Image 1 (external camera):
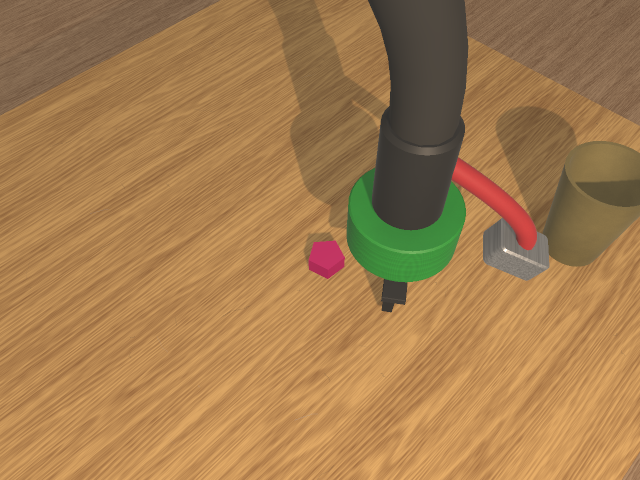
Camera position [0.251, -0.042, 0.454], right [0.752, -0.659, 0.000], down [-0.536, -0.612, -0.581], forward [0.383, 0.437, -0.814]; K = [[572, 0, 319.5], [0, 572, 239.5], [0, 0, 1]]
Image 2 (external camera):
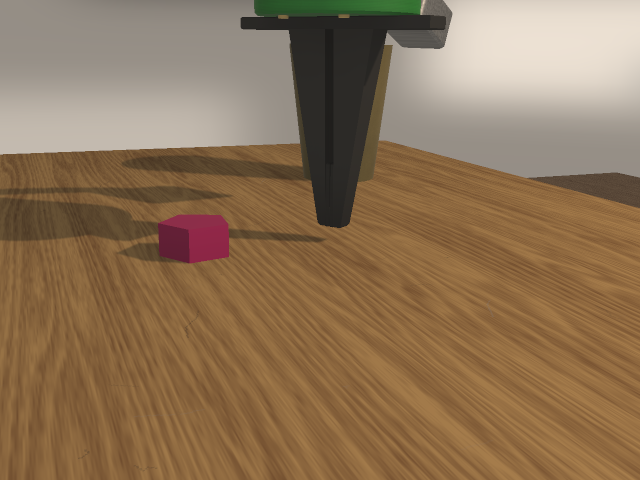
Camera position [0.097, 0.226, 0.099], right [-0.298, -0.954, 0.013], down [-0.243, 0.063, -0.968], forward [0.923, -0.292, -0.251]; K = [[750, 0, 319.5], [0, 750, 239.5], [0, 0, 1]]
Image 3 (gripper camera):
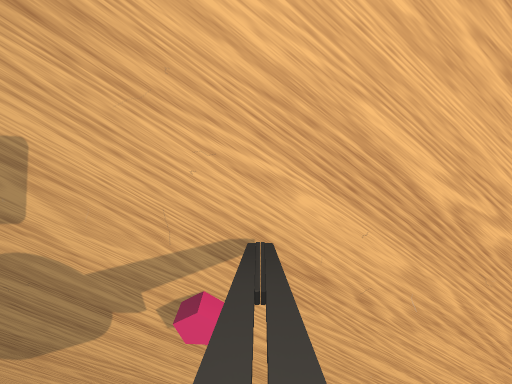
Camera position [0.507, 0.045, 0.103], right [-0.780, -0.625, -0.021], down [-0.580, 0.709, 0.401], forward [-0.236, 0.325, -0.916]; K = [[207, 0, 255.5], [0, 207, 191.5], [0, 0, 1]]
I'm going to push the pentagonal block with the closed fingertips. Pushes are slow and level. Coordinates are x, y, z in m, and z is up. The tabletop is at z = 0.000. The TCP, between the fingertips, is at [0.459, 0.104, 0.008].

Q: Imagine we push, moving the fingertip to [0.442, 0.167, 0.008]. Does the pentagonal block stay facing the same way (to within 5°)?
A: No

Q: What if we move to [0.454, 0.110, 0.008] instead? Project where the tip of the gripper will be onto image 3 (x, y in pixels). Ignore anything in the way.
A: [260, 258]

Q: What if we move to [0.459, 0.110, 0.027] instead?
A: [252, 280]

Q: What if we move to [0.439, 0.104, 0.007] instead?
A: [286, 263]

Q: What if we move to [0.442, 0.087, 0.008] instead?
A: [302, 244]
